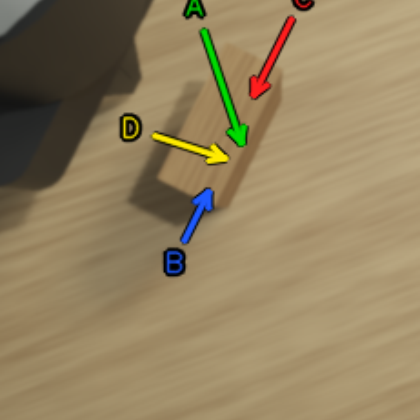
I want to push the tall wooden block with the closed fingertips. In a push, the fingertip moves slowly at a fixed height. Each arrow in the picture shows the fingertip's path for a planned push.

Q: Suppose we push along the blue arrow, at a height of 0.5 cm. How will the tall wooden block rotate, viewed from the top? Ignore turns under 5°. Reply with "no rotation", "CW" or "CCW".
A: no rotation

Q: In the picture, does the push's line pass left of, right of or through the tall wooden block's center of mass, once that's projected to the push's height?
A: Through it

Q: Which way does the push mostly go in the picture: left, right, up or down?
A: up

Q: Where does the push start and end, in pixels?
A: From [184, 240] to [208, 192]
